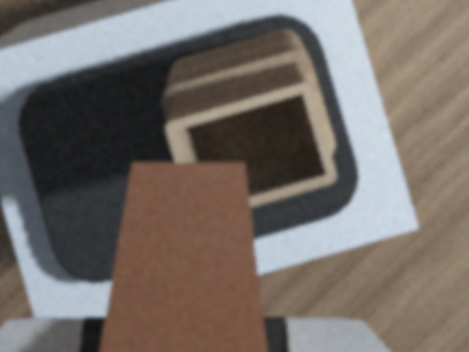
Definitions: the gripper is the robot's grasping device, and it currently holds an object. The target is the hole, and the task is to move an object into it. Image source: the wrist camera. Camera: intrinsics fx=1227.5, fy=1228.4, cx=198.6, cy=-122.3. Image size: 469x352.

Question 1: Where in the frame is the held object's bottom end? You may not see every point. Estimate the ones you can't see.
[188, 186]
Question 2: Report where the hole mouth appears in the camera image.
[251, 152]
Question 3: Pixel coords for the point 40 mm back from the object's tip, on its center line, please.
[185, 323]
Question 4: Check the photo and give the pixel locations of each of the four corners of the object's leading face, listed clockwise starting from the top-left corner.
[138, 165], [239, 165], [238, 206], [138, 206]
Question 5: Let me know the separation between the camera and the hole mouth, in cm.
20.3 cm
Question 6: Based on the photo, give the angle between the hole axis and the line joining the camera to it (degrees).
11.7°
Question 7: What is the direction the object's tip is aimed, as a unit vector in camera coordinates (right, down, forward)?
[0.00, -0.08, 1.00]
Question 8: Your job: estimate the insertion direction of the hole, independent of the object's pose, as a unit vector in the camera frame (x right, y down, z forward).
[0.02, 0.02, 1.00]
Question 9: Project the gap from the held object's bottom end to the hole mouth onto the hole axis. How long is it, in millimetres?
Unclear when looking along the axis: probably 35 to 56 mm. A look from the side would settle it.
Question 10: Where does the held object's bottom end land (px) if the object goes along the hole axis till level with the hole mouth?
[196, 128]
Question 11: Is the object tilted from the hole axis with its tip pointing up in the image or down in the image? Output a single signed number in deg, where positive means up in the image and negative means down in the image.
5.7
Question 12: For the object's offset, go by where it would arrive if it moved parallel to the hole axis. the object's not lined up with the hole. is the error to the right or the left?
to the left
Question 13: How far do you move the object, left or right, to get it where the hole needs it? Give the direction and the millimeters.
9 mm right
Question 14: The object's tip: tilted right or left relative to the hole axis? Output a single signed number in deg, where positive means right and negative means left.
-1.2
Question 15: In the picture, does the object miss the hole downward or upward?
It misses upward in the picture.
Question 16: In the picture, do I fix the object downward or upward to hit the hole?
Fix it downward in the picture.
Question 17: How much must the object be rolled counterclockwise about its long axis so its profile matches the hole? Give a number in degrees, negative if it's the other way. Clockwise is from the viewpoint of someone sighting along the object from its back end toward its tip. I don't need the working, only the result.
16.4
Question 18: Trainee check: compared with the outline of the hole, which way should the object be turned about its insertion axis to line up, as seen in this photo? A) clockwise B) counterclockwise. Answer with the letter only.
B
